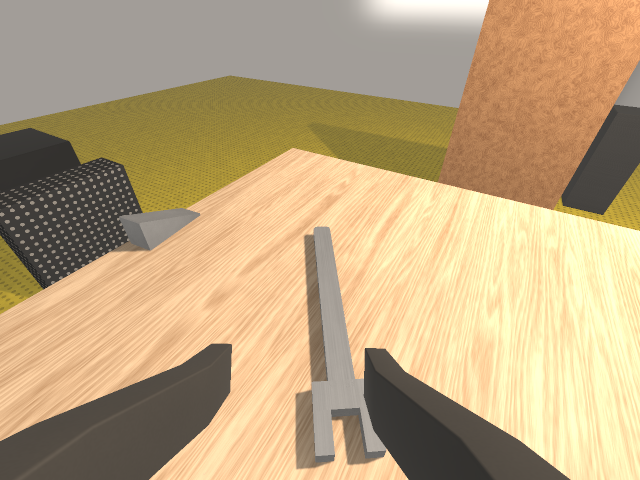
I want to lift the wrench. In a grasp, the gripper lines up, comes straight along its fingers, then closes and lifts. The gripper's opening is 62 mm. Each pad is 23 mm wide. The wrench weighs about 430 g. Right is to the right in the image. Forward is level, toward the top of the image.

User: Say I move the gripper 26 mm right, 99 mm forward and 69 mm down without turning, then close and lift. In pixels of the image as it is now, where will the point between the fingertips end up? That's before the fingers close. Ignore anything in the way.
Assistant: [336, 302]

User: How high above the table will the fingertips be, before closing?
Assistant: 14 mm

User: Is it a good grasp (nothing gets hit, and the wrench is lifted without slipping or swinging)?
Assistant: Yes

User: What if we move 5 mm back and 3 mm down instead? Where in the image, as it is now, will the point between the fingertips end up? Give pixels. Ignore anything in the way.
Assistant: [297, 384]

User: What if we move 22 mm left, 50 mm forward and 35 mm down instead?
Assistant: [270, 325]

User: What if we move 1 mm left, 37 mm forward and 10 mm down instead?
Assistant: [299, 319]

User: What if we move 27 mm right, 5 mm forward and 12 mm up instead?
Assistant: [357, 346]
